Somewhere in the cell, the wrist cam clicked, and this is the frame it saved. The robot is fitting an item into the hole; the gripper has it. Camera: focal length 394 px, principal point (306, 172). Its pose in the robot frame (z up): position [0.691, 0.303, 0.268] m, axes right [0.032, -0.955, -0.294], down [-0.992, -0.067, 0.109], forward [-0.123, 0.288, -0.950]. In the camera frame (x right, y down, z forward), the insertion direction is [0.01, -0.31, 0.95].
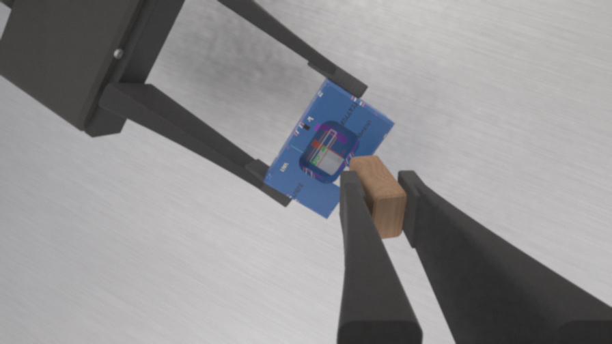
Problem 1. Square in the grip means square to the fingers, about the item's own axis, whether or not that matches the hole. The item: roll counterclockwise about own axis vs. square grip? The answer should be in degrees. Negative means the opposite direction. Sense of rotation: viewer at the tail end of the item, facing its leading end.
-1
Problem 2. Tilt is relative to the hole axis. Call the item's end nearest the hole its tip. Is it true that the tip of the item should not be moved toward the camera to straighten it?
Yes
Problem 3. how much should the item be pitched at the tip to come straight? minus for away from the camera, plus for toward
-16°
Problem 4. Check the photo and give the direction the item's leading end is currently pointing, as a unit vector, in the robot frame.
[0.39, 0.47, -0.79]
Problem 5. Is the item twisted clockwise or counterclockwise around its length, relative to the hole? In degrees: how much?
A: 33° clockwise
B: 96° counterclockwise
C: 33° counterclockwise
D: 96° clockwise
C
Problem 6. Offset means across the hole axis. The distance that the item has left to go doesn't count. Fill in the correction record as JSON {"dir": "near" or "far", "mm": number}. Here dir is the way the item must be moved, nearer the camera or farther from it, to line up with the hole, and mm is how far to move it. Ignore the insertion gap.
{"dir": "near", "mm": 12.3}
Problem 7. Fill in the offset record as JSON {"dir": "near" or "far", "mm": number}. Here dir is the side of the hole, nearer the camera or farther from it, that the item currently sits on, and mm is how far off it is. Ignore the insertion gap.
{"dir": "far", "mm": 12.3}
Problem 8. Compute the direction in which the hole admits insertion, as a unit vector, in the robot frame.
[0.19, 0.29, -0.94]
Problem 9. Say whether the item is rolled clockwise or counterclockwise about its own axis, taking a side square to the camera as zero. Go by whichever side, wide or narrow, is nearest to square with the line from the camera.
clockwise
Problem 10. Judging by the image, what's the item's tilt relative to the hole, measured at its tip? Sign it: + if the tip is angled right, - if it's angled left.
-8°
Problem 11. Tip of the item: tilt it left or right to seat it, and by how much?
Right by 8°
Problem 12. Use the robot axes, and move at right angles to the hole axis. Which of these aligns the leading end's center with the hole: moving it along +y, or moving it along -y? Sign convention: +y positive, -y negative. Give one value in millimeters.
13.8
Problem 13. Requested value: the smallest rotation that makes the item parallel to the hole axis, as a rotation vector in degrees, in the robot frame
[-13, 12, 1]
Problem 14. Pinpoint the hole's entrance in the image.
(328, 153)
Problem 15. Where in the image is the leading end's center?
(362, 176)
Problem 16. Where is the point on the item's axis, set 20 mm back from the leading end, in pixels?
(378, 201)
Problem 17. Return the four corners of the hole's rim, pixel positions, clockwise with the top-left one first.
(327, 115), (364, 139), (330, 188), (294, 166)
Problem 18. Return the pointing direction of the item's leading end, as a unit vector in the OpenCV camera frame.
[-0.20, -0.50, 0.84]
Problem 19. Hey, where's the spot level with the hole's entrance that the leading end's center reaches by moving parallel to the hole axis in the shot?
(360, 170)
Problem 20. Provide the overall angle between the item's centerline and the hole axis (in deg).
18
